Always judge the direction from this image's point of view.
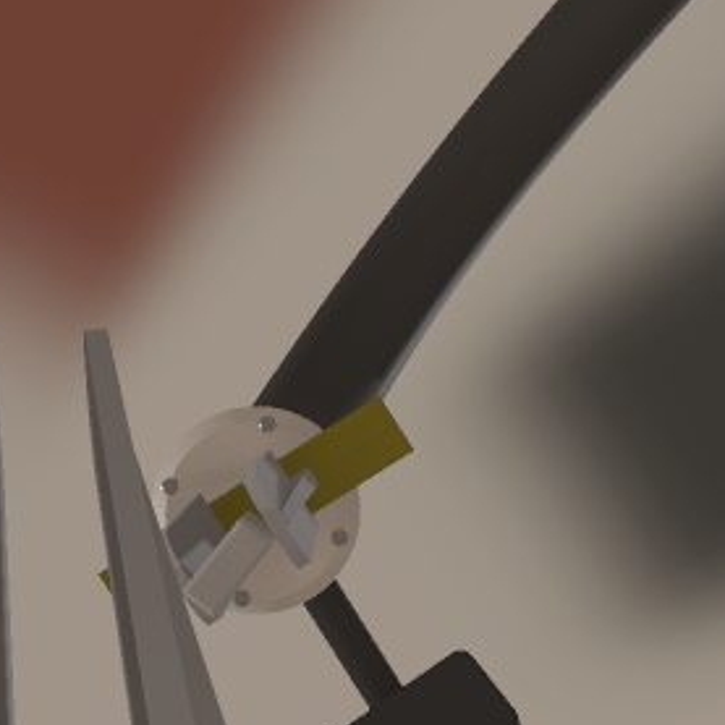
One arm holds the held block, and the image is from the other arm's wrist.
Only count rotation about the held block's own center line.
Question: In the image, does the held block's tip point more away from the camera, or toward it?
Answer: Toward
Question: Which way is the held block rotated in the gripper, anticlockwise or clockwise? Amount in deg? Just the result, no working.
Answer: Anticlockwise, 19°
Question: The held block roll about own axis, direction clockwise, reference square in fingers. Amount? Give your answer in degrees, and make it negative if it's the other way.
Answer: -19
